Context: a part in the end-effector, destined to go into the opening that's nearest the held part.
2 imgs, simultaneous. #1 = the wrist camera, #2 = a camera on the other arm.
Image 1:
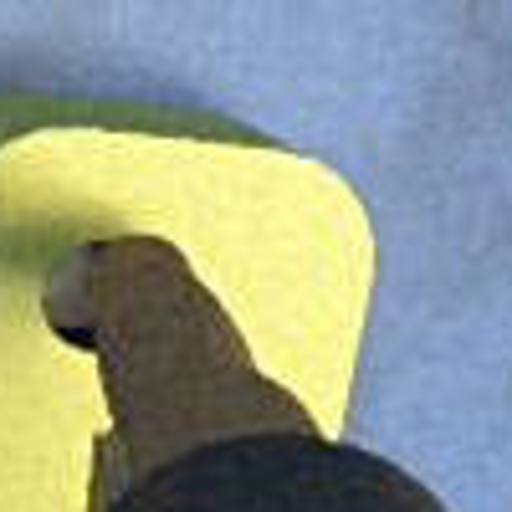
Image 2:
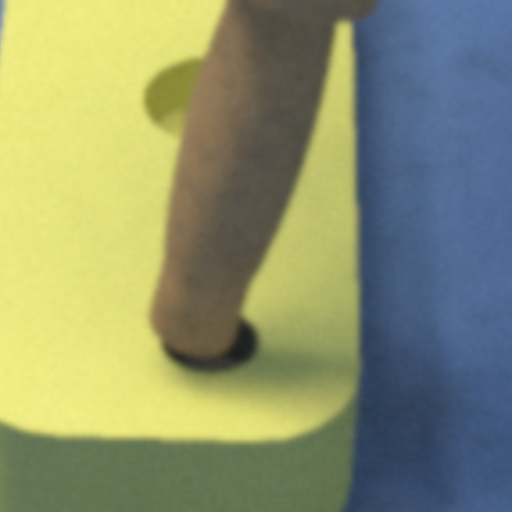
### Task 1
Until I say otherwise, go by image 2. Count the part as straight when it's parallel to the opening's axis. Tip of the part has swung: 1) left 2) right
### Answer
1
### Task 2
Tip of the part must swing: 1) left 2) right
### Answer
2
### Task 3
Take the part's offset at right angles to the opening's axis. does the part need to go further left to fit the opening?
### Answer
no
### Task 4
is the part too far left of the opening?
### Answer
yes
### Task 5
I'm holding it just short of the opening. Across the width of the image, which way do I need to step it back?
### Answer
To the right.
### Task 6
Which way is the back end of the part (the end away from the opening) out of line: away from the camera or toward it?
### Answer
Away from the camera
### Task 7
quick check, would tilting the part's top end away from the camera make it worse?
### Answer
yes
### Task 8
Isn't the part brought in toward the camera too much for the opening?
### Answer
Yes
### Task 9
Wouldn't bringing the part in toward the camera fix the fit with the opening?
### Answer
No
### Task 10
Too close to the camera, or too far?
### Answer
Too close.
